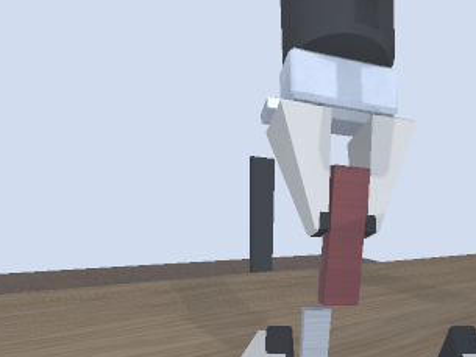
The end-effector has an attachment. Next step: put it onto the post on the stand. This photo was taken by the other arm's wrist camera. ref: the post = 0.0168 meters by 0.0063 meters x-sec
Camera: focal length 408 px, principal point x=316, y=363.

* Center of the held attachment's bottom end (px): x=337, y=303
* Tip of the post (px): x=316, y=308
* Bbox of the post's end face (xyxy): [302, 306, 331, 310]
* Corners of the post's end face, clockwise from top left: x=302, y=307, x=328, y=306, x=331, y=309, x=304, y=310
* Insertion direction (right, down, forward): [-0.07, 0.92, 0.39]
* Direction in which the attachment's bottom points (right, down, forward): [-0.07, 0.94, 0.34]
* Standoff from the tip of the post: 4 mm
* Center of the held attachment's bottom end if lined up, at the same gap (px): x=317, y=301
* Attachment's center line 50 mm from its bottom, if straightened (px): x=345, y=216
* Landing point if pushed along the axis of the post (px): x=336, y=310
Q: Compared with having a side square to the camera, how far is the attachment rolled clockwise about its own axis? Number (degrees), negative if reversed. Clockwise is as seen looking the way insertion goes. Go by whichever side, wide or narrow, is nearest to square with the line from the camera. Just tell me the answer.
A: -23
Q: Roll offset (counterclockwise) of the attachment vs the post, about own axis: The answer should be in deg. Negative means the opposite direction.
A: +2
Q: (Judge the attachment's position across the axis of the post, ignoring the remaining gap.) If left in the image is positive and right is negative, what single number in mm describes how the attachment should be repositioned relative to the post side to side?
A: +12 mm
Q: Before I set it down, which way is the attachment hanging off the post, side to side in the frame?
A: Right
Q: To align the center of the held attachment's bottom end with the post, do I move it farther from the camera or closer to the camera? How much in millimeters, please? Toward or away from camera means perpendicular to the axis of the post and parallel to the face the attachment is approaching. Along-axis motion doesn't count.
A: Hard to tell from this view: somewhere between 10 mm closer and 5 mm farther. I'd look again from closer, or from another side.
